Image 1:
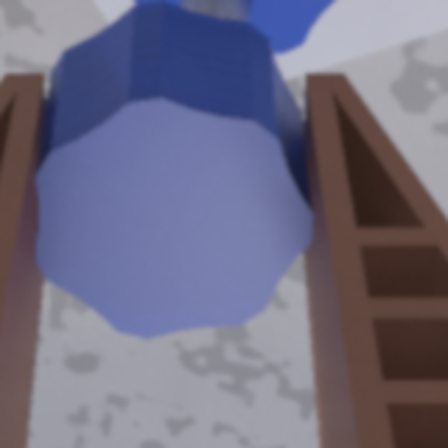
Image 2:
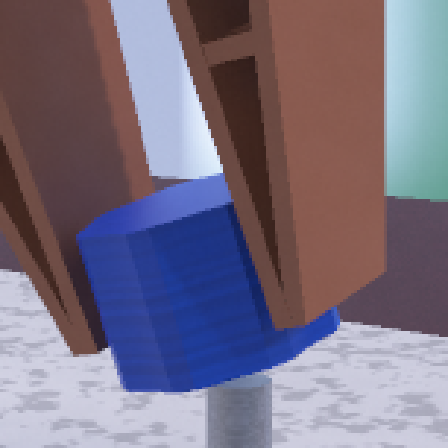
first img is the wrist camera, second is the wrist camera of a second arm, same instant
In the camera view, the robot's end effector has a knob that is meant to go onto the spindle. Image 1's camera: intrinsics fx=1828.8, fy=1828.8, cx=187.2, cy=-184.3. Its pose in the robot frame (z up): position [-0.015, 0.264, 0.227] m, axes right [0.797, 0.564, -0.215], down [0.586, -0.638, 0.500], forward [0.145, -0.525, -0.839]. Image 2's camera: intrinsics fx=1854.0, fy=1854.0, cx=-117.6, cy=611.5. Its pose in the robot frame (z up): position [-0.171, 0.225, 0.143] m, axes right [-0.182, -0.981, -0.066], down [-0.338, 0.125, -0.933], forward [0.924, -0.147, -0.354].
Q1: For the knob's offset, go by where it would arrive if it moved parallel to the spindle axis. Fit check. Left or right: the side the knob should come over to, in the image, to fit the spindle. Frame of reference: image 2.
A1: Right
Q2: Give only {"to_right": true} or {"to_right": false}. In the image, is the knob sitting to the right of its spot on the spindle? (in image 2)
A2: {"to_right": false}
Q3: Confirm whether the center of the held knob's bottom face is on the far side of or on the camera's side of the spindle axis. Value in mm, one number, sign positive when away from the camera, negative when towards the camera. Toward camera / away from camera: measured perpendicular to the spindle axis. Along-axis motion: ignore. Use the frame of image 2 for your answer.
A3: -2
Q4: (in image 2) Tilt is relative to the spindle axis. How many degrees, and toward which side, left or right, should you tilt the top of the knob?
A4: 15.3 degrees, right
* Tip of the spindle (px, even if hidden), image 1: (180,108)
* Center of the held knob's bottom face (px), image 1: (171,113)
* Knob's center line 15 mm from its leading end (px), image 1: (170,201)
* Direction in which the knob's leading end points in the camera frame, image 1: [0.00, -0.37, 0.93]
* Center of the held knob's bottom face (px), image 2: (229,355)
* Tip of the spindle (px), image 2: (239,379)
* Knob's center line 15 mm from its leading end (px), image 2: (193,228)
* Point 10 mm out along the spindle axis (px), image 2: (239,293)
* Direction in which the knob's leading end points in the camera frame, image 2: [0.32, 0.90, 0.30]
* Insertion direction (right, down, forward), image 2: [0.07, 0.93, 0.35]
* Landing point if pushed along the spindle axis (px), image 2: (229,384)
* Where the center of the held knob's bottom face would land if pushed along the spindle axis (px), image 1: (179,92)
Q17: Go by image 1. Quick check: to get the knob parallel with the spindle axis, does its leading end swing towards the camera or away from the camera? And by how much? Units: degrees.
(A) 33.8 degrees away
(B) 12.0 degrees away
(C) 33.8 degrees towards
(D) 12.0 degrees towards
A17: D
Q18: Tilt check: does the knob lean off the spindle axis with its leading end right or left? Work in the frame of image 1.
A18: Left
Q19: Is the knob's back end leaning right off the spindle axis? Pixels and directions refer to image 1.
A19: Yes
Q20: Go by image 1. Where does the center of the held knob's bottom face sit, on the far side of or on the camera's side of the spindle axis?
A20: Camera's side
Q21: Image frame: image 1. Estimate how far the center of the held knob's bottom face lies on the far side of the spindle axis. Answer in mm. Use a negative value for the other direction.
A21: -2
